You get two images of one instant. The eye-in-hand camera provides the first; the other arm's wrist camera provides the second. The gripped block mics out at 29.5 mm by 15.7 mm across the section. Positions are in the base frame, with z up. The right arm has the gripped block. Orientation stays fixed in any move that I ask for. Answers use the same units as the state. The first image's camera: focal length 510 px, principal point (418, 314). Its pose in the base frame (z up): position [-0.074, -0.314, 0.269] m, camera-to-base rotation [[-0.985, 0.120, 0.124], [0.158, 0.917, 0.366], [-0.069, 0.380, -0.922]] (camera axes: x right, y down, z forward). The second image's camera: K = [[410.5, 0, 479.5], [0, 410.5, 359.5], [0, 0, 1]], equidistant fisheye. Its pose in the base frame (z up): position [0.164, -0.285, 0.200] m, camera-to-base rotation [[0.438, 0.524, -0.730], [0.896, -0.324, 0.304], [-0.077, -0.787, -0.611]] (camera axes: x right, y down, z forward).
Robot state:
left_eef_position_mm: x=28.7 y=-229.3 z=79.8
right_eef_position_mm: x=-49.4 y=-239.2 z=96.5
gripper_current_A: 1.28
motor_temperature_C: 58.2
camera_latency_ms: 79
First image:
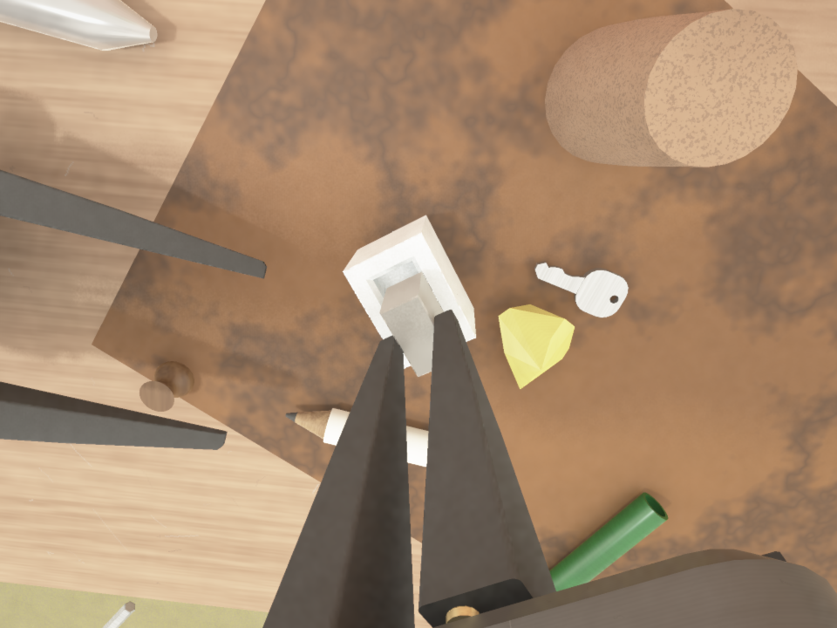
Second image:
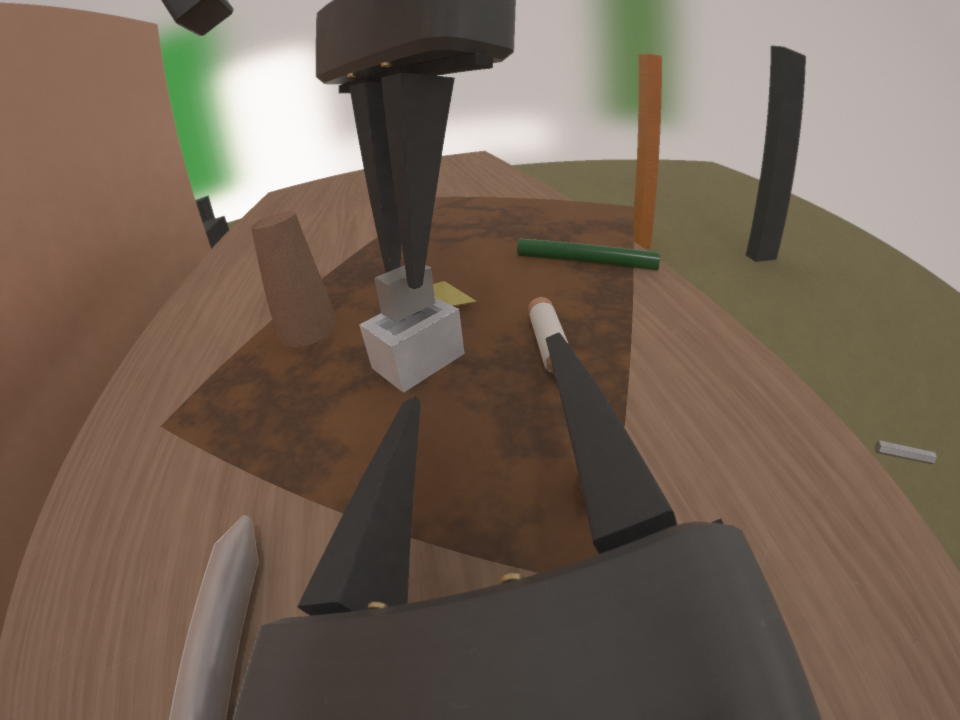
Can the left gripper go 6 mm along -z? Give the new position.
x=28.7 y=-229.3 z=73.8

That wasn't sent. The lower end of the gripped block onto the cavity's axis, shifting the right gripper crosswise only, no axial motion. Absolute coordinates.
x=-45.0 y=-241.0 z=96.5
